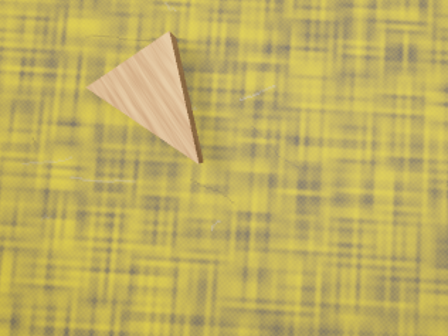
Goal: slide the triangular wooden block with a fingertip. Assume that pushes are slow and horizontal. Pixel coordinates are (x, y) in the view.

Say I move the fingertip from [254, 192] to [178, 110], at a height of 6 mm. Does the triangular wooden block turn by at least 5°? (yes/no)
yes
